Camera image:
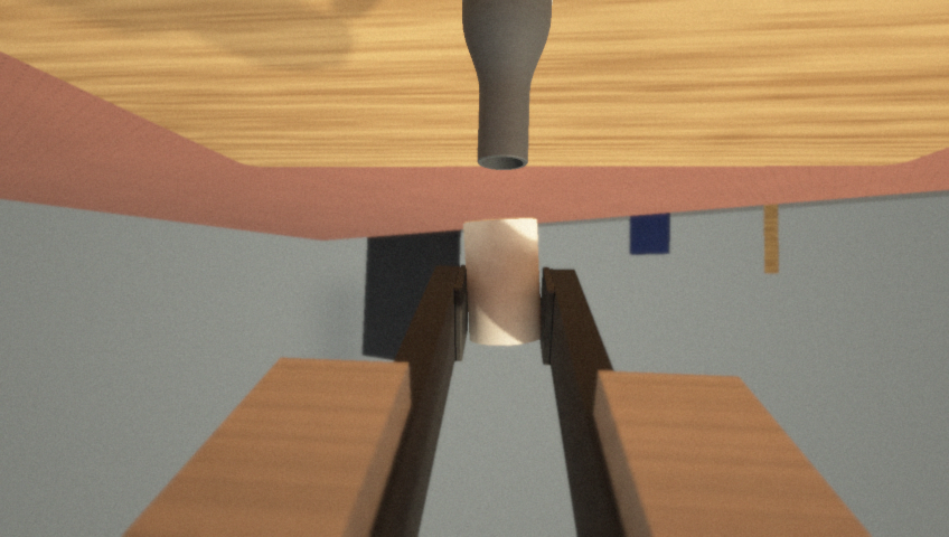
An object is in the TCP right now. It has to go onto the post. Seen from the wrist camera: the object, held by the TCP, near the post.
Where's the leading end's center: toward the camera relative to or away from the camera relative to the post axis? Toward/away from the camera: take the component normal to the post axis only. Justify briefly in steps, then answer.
Leading end at (499, 220), post at (502, 163)
Gap along the axis ≈ 13.8 mm
Pushed straight on, it lands at (501, 159)
Its miss has a component of 4.0 px toward the camera
Scale that way ≈ 1.28 px/mm
Offset = 4.0 / 1.28 = 3.1 mm
Final answer: toward
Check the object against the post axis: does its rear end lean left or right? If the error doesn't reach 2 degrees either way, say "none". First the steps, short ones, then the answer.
Leading end at (499, 220)
20 mm back along its center line: (504, 310)
If it were straight, that would be at (497, 310)
The difference has a component of 7.1 px right
At about 4.52 px/mm, that's 7.1 / 4.52 = 1.6 mm
Its rear end leans asin(1.6 / 20) = 5° that way, so its leading end points left
Final answer: right
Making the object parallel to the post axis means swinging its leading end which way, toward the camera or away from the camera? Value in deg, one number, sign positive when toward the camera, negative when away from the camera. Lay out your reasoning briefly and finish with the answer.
If it were straight, the object would be seen about 81° from end-on
It's seen about 87° from end-on
Its rear end leans 87 - 81 = 6° away from the camera, so its leading end points toward the camera
Final answer: -6
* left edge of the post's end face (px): (477, 163)
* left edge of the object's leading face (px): (463, 222)
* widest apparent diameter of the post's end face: 51 px
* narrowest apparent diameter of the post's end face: 15 px
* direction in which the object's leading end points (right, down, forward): [-0.05, -1.00, -0.04]
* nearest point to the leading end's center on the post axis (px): (500, 222)
